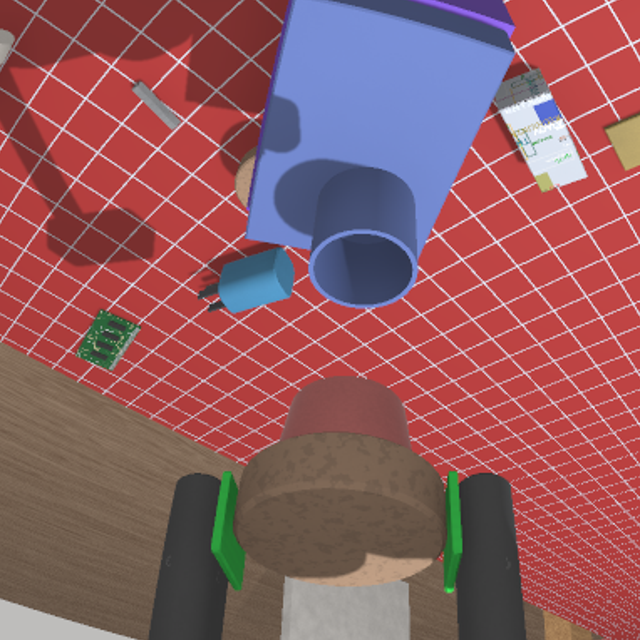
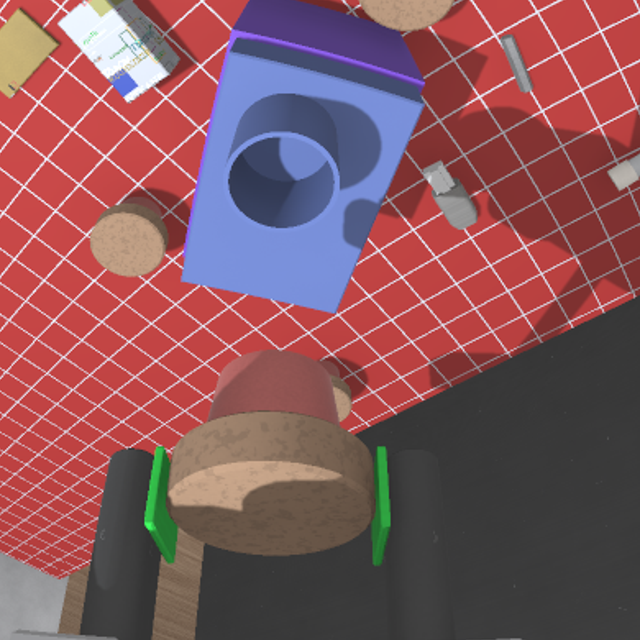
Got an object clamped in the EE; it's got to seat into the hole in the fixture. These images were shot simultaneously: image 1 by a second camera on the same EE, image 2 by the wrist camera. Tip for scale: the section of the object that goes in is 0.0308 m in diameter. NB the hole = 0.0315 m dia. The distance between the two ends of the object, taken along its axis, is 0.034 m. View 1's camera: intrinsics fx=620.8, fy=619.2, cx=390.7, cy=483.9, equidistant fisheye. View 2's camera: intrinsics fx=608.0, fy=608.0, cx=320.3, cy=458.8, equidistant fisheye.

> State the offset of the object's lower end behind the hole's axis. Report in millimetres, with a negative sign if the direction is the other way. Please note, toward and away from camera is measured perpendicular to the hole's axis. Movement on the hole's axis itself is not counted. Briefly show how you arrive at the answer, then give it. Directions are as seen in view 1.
View 1: leading end at (347, 415), hole at (362, 271)
View 2: leading end at (275, 387), hole at (281, 184)
Let g be the gap along the axis, d the offset away from view 1's camera, and s the offset to the right in view 1
s ≈ -2.2 mm
In view 1 it looks 33.1 mm out along the axis: 0.68 g + 0.73 d + 0.01 s = 33.1
In view 2 it looks 46.4 mm out along the axis: 0.46 g - 0.89 d + 0.05 s = 46.4
Solving: g = 67.4 mm, d = -17.4 mm
Final answer: -17.4
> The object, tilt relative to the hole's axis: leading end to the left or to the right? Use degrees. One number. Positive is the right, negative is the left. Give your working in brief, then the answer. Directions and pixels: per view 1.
Leading end at (347, 415)
30 mm back along its center line: (340, 529)
If it were straight, that would be at (342, 535)
The difference has a component of 2.5 px to the left
At about 4.88 px/mm, that's 2.5 / 4.88 = 0.5 mm
Its back end leans asin(0.5 / 30) = 1° that way, so its leading end points to the right
Final answer: 1
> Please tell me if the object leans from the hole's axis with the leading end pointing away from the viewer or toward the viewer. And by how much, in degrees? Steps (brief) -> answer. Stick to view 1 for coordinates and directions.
Leading end at (347, 415)
30 mm back along its center line: (340, 529)
If it were straight, that would be at (342, 535)
The difference has a component of 5.9 px toward the viewer
At about 1.91 px/mm, that's 5.9 / 1.91 = 3.1 mm
Its back end leans asin(3.1 / 30) = 6° that way, so its leading end points away from the viewer
Final answer: 6° away
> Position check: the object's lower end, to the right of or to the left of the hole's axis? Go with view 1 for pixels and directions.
Left
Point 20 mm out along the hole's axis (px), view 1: (360, 316)
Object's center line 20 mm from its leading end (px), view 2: (272, 461)
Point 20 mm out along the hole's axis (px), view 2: (277, 217)
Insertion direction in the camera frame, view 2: [0.00, -0.80, 0.60]
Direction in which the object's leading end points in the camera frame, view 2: [-0.01, -0.86, 0.51]
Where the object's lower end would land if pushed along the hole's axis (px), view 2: (286, 232)
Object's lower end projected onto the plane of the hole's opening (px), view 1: (357, 229)
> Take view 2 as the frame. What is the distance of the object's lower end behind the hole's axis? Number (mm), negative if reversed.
17.1
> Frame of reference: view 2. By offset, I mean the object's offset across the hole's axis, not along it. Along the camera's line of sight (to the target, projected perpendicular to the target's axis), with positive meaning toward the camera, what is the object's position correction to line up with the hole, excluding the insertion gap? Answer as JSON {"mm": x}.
{"mm": 17.1}
